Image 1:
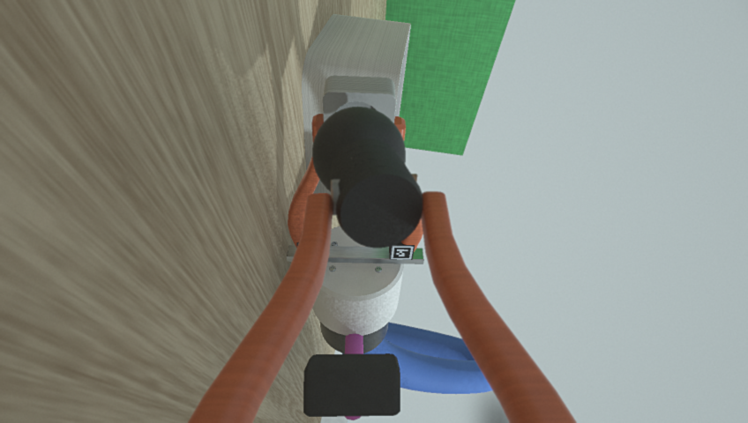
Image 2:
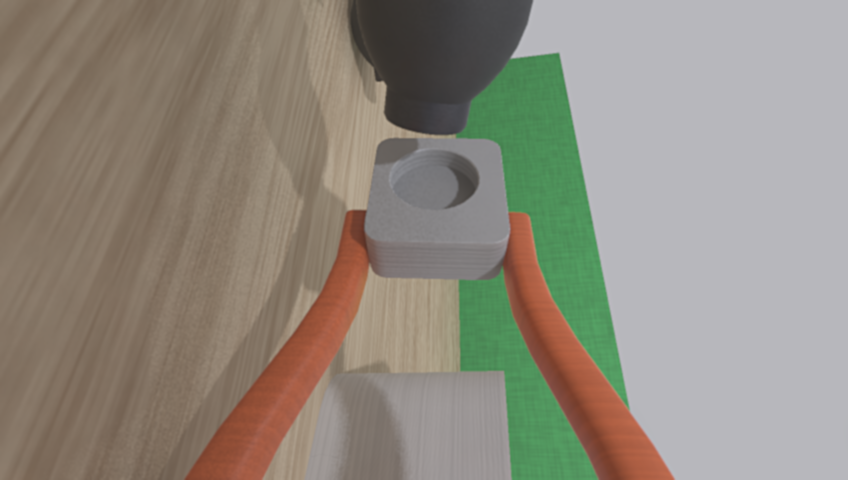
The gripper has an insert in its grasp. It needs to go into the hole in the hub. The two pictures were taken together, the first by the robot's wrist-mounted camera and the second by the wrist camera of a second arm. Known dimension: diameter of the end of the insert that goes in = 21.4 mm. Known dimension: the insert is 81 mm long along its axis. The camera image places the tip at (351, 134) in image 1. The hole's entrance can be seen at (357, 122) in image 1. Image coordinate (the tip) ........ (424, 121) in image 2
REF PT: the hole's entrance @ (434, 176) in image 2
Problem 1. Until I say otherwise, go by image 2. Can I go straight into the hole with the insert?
Not yet. Swing the insert's rear end 9° left and 19° closer to the camera, pivoting on its tip. Move the insert 2.6 mm right and 3.8 mm closer to the camera. Then push it straight in.
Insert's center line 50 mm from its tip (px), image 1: (366, 174)
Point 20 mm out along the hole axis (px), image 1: (356, 146)
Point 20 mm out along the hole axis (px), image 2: (435, 115)
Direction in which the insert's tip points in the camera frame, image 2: [-0.15, 0.85, 0.51]
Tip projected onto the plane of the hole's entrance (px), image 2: (425, 167)
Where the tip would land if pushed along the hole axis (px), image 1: (352, 116)

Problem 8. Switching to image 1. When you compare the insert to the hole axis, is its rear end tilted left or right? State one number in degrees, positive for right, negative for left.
8

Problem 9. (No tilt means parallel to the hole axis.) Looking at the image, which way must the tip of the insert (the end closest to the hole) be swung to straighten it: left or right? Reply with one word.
right

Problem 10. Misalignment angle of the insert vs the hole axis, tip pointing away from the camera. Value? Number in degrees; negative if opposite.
20

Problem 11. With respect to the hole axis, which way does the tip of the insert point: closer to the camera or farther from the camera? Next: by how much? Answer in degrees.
Farther, 20°
